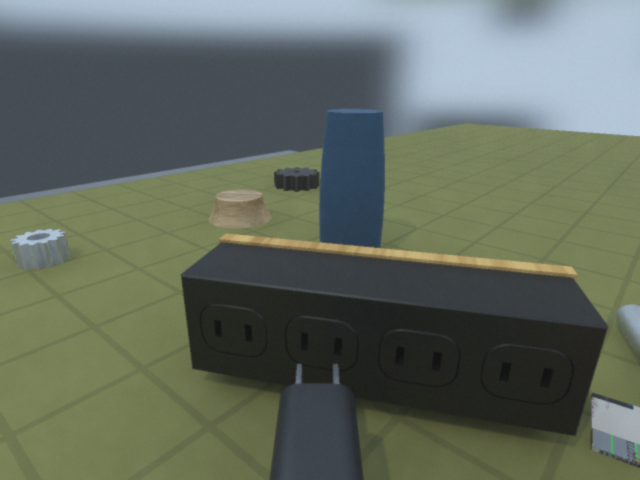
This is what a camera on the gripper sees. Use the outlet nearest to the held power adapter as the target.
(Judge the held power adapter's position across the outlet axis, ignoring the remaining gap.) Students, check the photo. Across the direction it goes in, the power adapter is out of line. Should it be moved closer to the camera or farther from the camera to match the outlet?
Closer

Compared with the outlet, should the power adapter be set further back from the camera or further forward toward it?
Further forward

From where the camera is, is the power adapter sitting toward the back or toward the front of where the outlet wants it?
back

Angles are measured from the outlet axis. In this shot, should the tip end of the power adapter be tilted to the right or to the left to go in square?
It should be tilted to the right.

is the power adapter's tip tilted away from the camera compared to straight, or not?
yes

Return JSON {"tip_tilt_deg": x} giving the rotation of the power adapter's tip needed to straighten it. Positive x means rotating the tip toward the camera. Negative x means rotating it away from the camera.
{"tip_tilt_deg": 5}

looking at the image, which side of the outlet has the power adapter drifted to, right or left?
right
